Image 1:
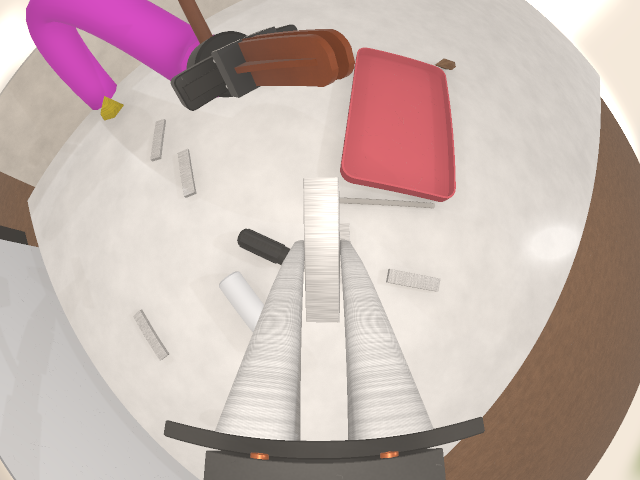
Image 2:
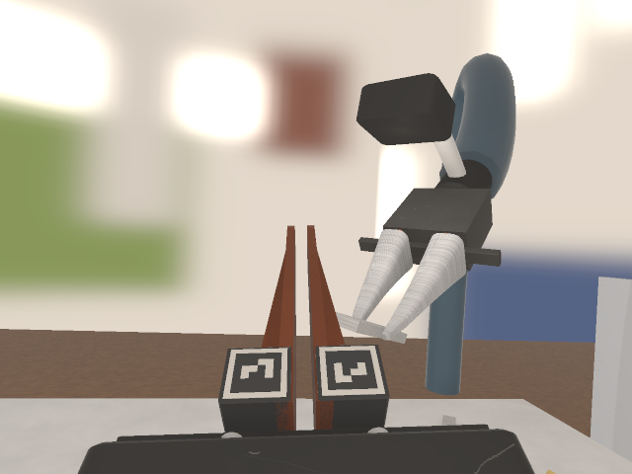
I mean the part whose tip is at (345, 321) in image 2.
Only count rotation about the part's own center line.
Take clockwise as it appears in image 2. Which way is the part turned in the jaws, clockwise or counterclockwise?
Clockwise
